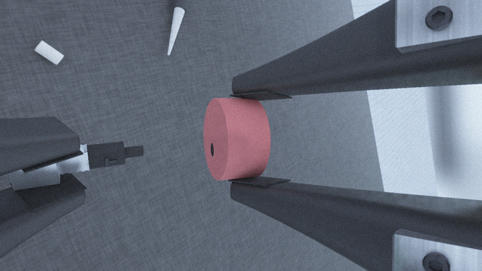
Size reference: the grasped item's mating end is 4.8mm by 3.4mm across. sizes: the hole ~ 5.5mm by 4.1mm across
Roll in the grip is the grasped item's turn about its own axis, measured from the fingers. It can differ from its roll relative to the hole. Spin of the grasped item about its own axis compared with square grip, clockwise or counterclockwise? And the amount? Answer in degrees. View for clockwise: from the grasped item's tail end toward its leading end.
Unclear from this view: somewhere between 41.0° clockwise and 3.0° clockwise. A closer look or another angle would help.

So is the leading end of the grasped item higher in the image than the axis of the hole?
yes

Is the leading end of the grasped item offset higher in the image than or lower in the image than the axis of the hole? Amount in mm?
higher, 1.1 mm

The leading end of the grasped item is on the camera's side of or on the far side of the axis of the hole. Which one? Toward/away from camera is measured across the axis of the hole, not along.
far side

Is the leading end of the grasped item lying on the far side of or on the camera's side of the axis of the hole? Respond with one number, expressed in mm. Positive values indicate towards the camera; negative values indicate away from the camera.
-6.7
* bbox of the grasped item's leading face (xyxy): [141, 145, 143, 156]

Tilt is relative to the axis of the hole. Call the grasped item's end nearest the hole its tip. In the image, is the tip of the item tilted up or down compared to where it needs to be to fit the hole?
up

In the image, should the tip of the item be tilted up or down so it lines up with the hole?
down
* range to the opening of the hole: 12.4 cm
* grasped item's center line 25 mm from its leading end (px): [69, 159]
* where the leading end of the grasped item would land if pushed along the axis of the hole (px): [207, 147]
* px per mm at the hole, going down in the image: 2.5
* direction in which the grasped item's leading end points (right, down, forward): [0.89, -0.11, 0.44]
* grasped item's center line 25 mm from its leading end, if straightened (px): [69, 154]
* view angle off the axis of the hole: 73.1°
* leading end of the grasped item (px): [142, 150]

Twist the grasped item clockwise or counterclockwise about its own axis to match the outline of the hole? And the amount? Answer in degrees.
Unclear from this view: probably between 16.0° counterclockwise and 54.0° counterclockwise. A closer look or another angle would help.
